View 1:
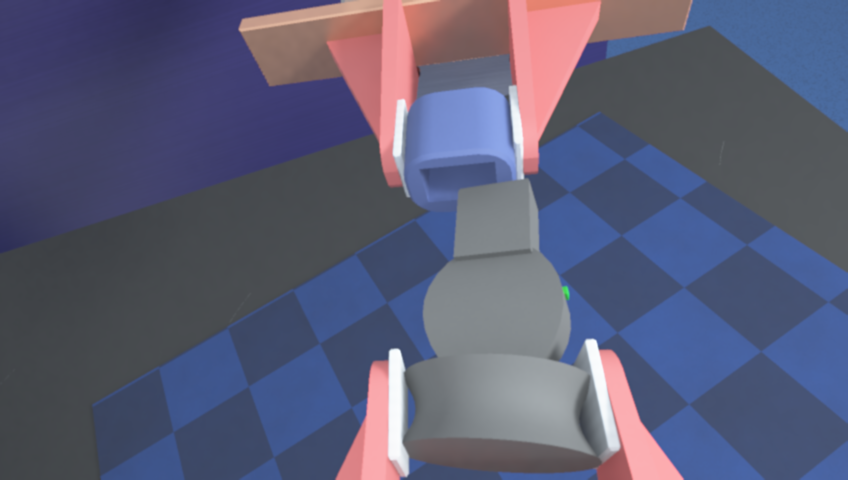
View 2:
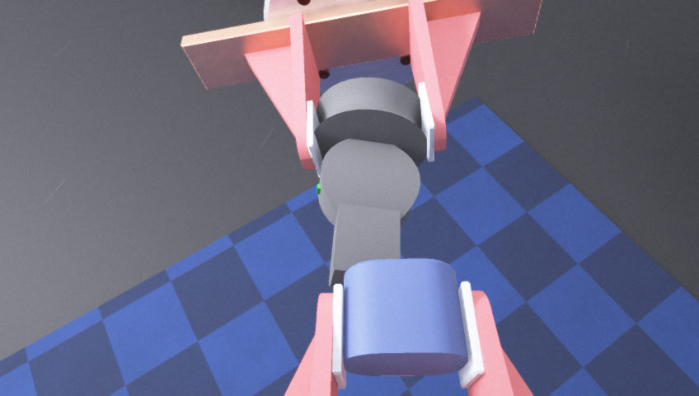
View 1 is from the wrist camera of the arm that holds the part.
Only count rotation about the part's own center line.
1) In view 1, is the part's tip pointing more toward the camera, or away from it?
away

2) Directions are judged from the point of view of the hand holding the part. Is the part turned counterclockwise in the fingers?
yes

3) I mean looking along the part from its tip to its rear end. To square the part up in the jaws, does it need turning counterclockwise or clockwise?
counterclockwise

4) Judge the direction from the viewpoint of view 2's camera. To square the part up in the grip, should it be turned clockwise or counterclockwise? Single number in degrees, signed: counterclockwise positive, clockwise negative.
17

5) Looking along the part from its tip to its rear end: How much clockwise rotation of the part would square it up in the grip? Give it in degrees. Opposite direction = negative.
-17
